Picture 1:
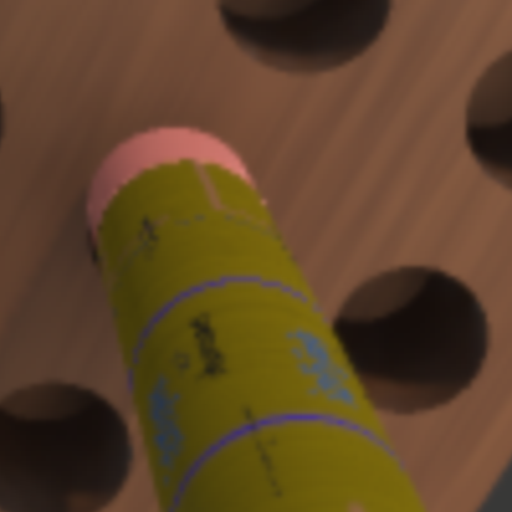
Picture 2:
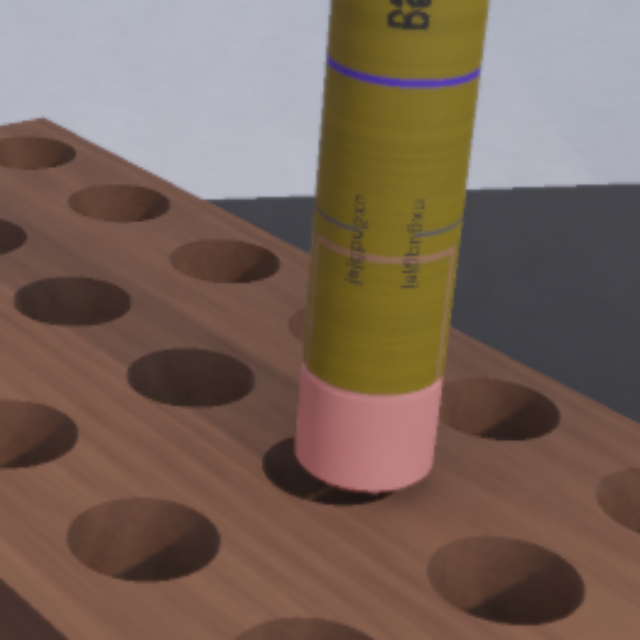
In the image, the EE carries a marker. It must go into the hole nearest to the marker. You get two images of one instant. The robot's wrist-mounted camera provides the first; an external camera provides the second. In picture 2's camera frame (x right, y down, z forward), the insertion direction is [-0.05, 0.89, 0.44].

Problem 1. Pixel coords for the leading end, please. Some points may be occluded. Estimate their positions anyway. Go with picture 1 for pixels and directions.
(169, 202)

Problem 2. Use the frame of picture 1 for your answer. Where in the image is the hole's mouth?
(172, 229)

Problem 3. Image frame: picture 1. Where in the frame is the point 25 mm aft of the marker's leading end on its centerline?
(196, 271)

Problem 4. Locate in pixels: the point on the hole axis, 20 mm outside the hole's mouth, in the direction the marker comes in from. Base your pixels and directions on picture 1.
(188, 285)

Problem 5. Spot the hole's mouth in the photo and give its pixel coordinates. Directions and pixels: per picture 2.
(332, 468)

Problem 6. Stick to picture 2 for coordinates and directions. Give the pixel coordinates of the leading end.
(362, 459)

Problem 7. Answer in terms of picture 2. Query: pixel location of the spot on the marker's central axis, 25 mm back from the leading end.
(380, 289)

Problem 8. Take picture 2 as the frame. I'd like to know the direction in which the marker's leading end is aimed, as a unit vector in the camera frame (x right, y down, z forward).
[-0.04, 0.88, 0.46]

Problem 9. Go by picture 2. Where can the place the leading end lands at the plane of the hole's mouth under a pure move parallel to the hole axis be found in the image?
(361, 474)

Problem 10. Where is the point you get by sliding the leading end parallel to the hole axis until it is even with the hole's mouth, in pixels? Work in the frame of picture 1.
(168, 197)
